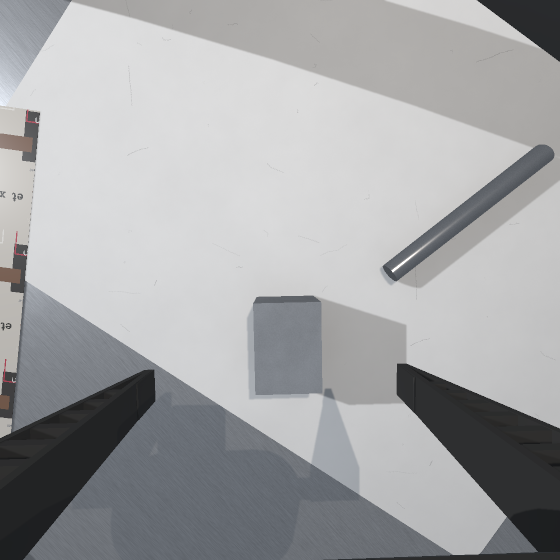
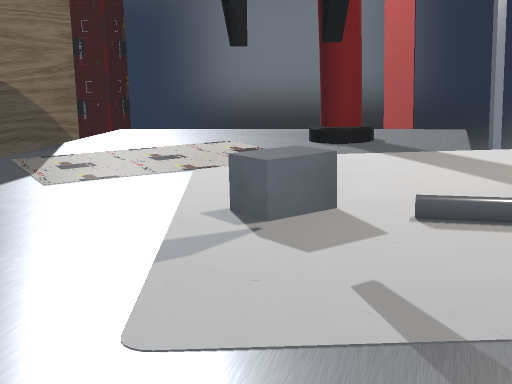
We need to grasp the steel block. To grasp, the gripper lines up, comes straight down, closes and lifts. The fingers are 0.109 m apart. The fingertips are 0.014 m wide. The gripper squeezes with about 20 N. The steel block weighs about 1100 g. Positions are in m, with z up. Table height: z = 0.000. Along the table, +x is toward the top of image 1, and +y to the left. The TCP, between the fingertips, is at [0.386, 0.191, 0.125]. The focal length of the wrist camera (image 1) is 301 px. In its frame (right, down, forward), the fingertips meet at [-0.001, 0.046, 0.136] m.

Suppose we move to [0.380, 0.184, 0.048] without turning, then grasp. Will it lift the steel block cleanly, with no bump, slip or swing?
No.

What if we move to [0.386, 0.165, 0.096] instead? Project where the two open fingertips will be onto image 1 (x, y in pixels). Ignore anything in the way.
[224, 363] and [421, 358]

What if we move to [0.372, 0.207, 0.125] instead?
[119, 417] and [361, 411]

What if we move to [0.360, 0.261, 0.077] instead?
[71, 397] and [251, 392]

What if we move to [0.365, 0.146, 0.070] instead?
[262, 383] and [432, 379]

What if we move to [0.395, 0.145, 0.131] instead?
[257, 369] and [507, 363]

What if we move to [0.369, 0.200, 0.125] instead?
[136, 423] and [377, 416]

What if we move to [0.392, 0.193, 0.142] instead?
[134, 388] and [410, 381]
